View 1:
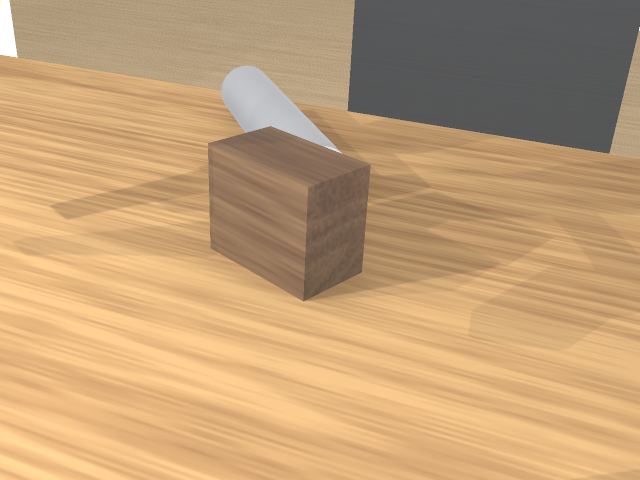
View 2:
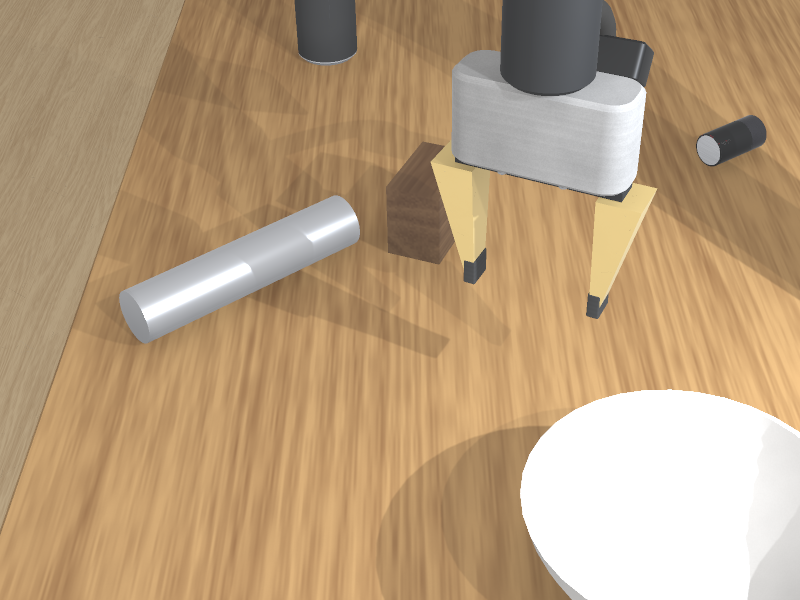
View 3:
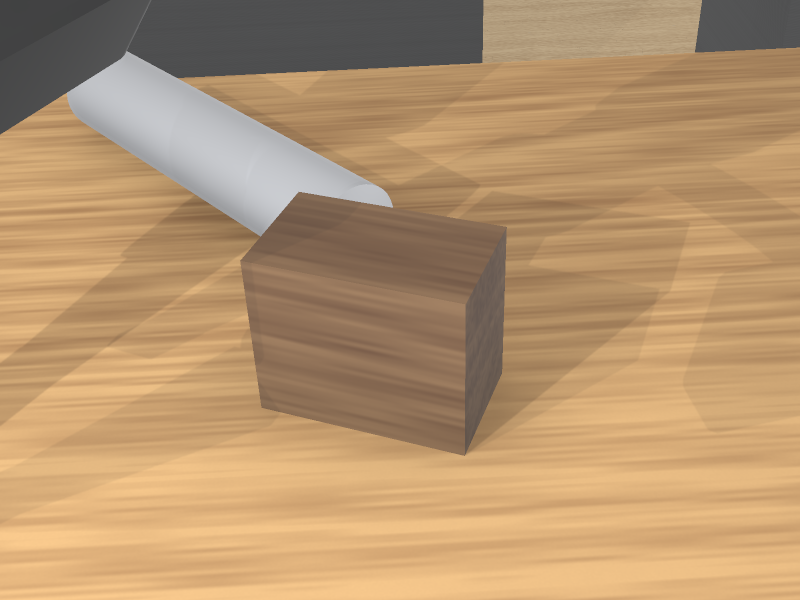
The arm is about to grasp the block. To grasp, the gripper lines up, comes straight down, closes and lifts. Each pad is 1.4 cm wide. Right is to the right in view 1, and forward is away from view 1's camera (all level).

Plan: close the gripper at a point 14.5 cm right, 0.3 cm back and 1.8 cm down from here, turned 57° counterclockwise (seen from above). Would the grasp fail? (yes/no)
yes
